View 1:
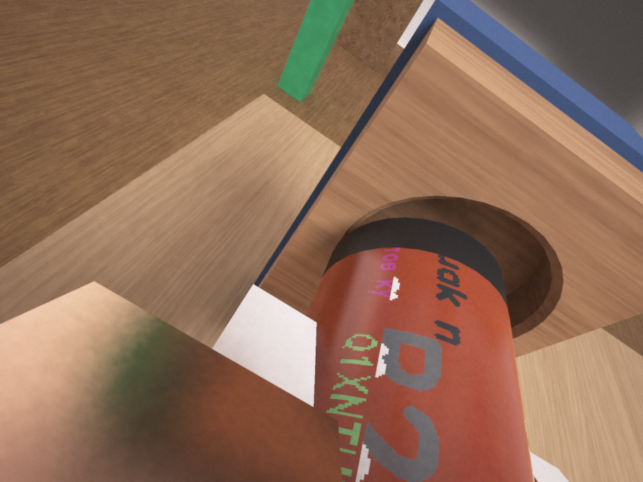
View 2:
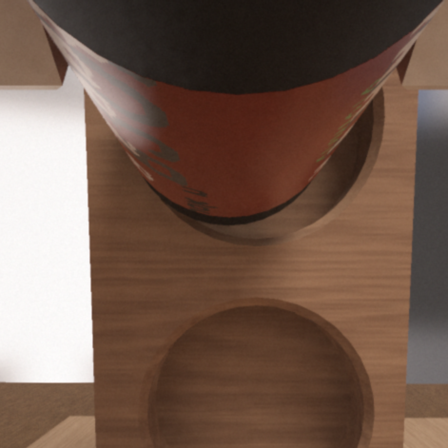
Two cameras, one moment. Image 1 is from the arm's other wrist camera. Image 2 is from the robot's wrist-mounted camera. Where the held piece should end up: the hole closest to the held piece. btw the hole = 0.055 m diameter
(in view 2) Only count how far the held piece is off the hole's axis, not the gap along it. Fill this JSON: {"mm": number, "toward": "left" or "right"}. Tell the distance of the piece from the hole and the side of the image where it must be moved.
{"mm": 7, "toward": "right"}
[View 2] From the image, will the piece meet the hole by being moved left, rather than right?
No
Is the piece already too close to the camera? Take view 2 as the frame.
Yes
